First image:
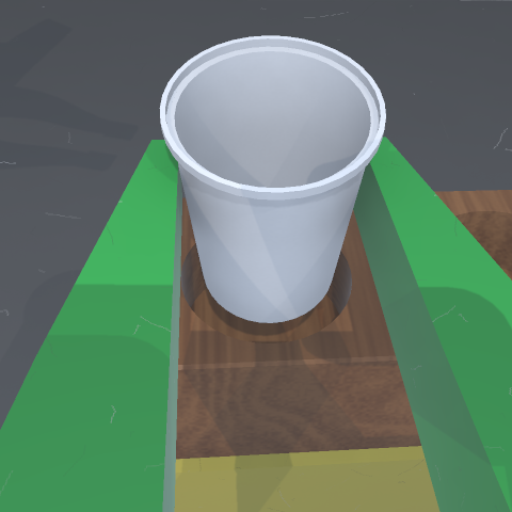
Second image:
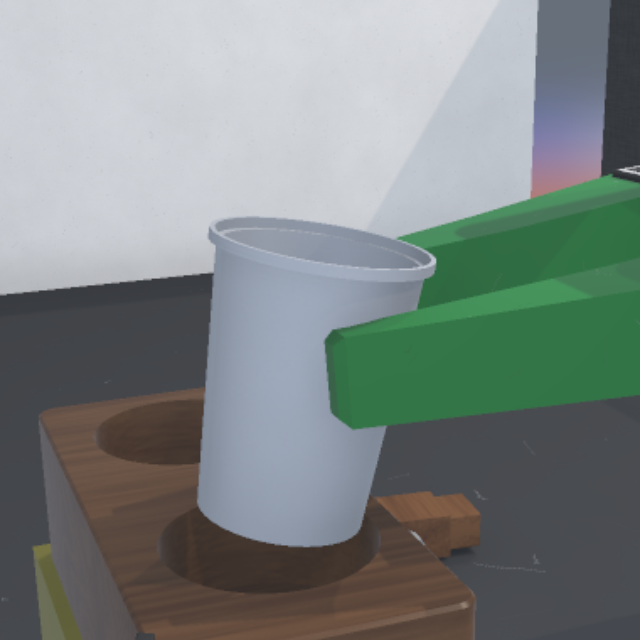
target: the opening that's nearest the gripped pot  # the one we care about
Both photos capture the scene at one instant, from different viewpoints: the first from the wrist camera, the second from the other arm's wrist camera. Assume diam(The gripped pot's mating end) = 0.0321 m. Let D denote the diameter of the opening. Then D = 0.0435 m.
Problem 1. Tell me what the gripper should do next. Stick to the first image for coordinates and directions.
Swing the gripped pot's back end 10° away from the camera, pivoting on its leading end. Then push it straight in.
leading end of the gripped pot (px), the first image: [268, 265]
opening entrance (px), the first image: [266, 274]
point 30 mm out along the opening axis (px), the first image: [270, 182]
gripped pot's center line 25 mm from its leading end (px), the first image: [270, 201]
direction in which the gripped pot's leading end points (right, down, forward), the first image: [-0.02, 0.63, 0.78]
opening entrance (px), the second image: [269, 539]
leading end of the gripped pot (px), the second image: [279, 509]
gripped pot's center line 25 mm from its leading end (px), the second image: [299, 387]
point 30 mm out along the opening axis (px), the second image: [264, 393]
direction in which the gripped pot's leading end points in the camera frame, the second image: [-0.15, 0.95, 0.28]
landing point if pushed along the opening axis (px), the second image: [280, 536]
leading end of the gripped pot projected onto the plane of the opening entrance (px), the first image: [267, 280]
